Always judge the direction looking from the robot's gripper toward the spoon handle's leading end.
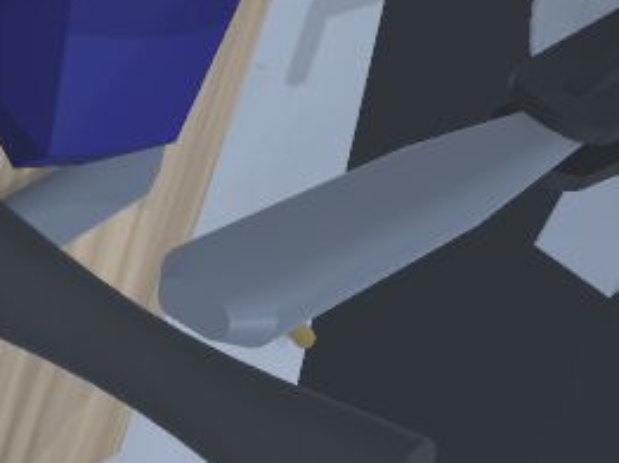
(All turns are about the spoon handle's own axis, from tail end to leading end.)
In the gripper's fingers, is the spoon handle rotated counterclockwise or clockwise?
Clockwise
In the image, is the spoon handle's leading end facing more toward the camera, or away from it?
Toward
